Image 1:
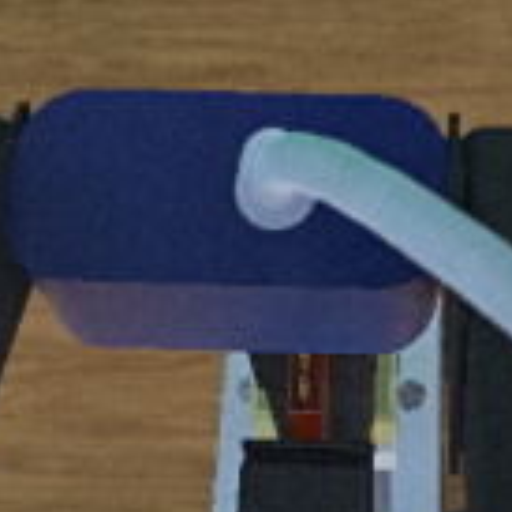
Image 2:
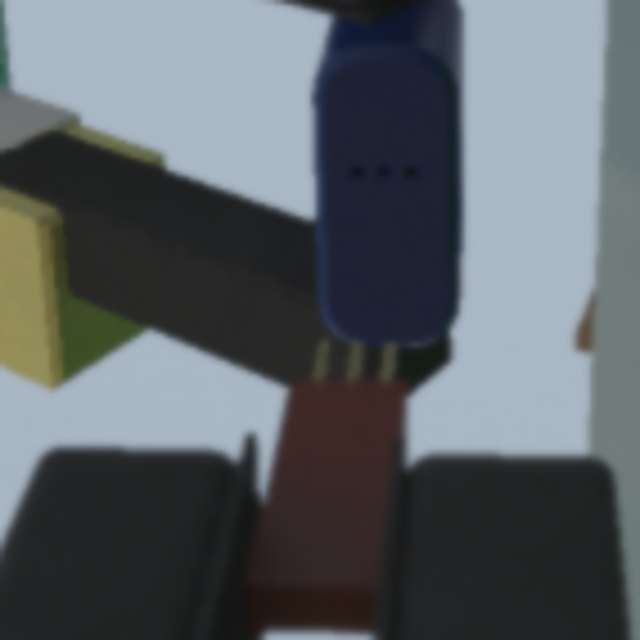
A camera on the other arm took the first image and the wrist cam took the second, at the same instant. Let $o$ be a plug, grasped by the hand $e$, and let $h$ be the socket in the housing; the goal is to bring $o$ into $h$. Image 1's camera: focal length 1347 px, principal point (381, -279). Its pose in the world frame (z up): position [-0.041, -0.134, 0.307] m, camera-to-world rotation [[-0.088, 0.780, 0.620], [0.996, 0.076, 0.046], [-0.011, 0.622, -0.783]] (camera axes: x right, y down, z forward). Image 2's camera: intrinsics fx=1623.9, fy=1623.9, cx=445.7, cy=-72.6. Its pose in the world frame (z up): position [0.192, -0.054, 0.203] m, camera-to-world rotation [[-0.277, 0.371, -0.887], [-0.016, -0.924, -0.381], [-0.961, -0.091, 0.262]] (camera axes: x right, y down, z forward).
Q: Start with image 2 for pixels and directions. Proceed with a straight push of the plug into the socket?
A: Yes. It's lined up and straight, so slide it straight in.

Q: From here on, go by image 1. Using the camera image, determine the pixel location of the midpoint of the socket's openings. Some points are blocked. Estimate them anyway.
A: (289, 268)

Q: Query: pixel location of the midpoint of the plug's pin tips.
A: (303, 352)

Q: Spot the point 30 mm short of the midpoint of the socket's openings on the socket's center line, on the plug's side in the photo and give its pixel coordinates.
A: (302, 353)

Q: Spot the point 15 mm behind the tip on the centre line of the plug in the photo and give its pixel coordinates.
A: (308, 384)

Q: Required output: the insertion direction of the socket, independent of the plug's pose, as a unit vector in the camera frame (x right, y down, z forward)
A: [0.01, -0.61, -0.79]

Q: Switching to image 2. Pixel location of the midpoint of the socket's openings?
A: (384, 173)

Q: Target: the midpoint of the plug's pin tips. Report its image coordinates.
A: (357, 345)

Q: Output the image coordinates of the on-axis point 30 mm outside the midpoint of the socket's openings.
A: (357, 351)

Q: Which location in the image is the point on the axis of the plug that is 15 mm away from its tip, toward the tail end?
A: (338, 467)

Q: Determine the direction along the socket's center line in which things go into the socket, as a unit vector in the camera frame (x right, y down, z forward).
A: [0.03, -0.31, 0.95]

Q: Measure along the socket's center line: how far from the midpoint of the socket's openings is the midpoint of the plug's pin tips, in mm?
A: 29 mm

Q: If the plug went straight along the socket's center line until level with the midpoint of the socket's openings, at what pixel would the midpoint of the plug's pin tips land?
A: (384, 172)

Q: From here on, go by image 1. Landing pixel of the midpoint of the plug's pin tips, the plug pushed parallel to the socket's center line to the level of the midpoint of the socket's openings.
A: (290, 268)
